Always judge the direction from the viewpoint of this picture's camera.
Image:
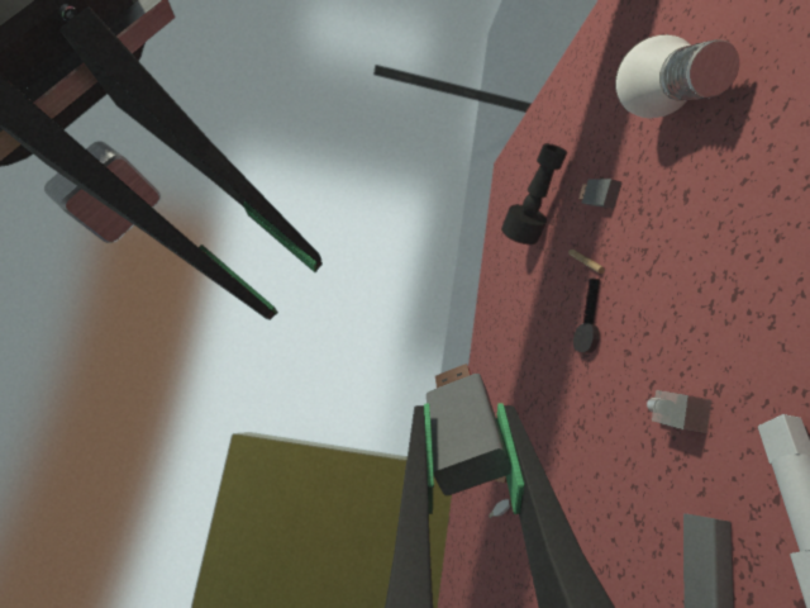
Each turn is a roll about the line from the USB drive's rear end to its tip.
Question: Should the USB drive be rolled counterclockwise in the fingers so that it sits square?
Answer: No

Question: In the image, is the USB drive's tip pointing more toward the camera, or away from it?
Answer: Away
